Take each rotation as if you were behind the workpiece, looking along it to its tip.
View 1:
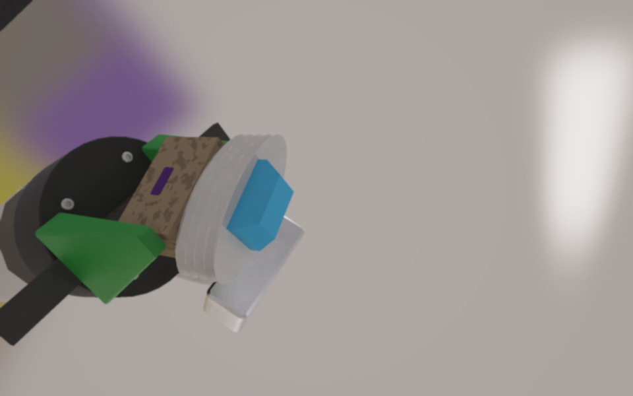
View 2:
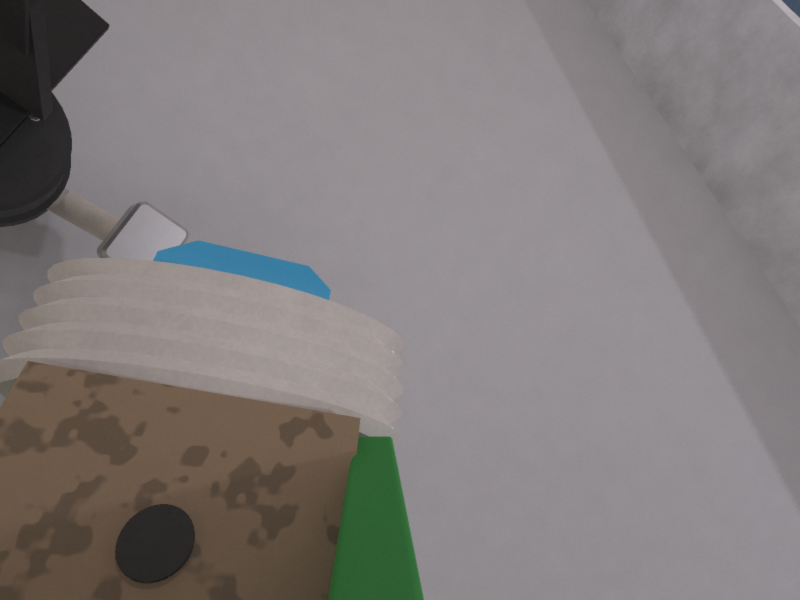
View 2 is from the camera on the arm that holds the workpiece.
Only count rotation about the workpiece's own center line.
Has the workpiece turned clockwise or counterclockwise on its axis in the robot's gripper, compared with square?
Clockwise
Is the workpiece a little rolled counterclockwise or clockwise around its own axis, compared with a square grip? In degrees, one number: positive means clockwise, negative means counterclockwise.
19
